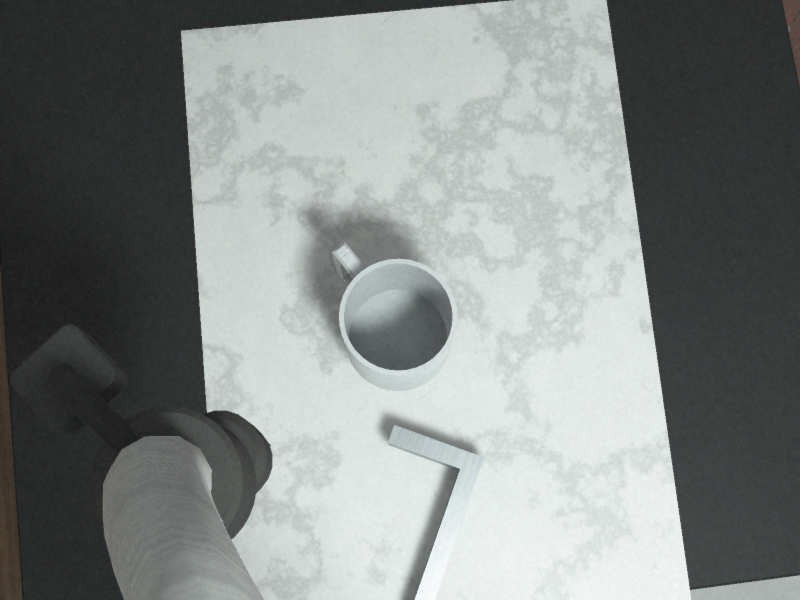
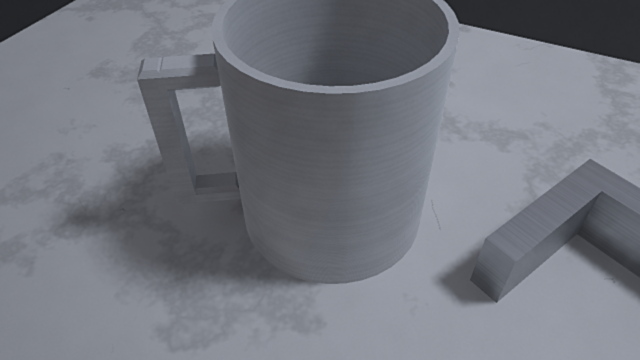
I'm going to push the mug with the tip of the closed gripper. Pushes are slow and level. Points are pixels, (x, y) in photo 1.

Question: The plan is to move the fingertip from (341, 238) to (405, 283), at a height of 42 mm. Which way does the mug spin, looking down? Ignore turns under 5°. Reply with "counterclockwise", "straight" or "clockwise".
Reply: clockwise

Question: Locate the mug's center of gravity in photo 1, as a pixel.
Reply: (393, 323)
